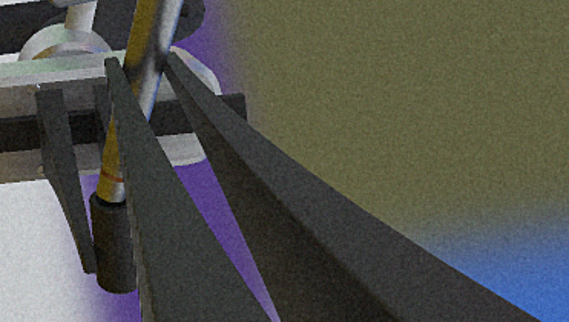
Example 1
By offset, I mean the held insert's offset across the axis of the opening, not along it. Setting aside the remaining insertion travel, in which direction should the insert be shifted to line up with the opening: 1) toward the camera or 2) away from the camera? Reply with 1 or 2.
2
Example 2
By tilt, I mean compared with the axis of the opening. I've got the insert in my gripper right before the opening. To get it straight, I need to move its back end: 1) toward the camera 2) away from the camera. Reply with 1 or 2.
1
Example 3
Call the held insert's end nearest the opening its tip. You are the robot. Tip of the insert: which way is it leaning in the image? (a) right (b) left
b
